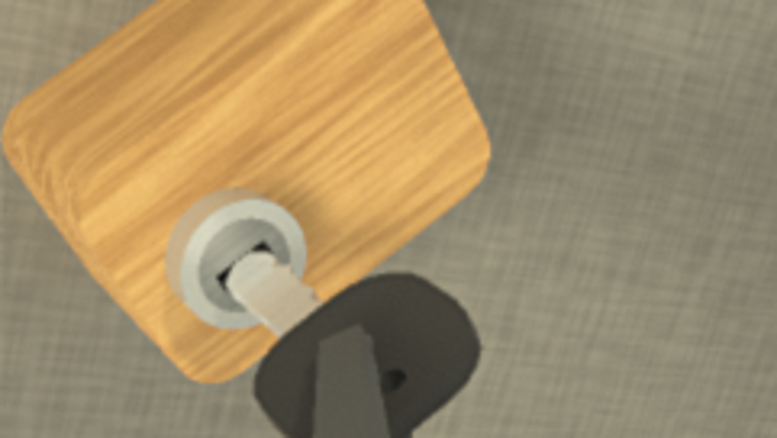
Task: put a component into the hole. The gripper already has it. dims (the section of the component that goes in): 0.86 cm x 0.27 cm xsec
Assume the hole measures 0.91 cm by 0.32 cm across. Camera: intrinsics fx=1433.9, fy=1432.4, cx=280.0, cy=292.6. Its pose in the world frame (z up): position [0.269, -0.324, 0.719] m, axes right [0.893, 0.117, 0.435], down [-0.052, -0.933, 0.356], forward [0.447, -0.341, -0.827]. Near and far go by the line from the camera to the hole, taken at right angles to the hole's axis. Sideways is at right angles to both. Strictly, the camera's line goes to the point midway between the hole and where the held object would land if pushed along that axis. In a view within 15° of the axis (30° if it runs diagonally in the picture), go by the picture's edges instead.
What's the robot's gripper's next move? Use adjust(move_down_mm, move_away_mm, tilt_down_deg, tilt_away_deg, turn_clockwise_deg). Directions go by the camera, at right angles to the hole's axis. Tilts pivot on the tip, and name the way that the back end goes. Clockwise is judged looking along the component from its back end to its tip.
adjust(0.1, 0.0, 0, 0, 0)

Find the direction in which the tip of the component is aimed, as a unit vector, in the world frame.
[0.00, 0.01, -1.00]

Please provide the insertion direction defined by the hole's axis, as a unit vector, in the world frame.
[0.00, 0.00, -1.00]

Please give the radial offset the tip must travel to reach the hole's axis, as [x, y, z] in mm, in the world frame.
[0.0, 0.0, 0.0]

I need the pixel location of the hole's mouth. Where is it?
(244, 265)

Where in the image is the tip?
(245, 265)

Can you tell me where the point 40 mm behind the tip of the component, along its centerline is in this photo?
(381, 378)

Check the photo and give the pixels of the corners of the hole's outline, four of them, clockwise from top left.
(214, 276), (264, 238), (274, 254), (225, 292)

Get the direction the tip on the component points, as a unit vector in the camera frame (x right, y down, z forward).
[-0.44, -0.36, 0.82]

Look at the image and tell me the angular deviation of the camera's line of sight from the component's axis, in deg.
33 deg

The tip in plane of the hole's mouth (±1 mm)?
Yes

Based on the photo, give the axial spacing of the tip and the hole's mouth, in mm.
0.2 mm

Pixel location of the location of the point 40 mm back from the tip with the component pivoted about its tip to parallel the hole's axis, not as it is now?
(381, 377)

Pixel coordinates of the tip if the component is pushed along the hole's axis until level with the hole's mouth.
(244, 265)

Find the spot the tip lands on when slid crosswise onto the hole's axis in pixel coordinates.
(245, 266)
